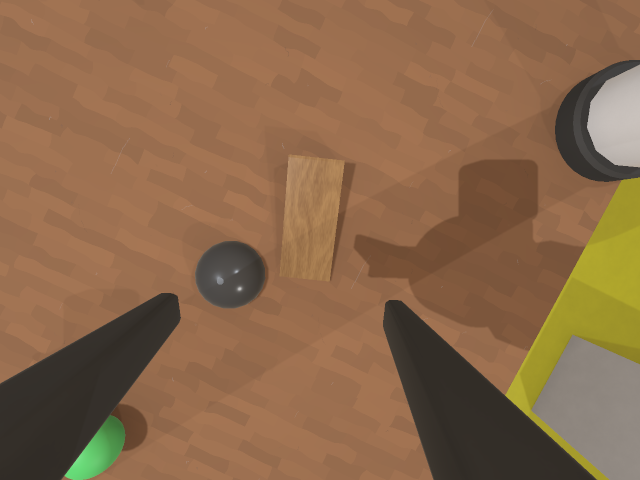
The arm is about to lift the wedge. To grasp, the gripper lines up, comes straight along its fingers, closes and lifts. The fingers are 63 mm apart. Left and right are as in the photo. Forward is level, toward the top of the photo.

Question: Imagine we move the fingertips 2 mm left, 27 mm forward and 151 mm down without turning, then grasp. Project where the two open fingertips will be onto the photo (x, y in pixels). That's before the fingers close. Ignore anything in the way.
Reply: (264, 220) and (340, 223)

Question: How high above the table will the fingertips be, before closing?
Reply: 5 mm

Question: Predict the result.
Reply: It's held firmly, and lifts cleanly.

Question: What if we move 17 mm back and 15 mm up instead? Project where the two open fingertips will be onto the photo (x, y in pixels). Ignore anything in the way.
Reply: (154, 387) and (395, 393)

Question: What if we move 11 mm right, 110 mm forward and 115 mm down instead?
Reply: (271, 98) and (363, 102)
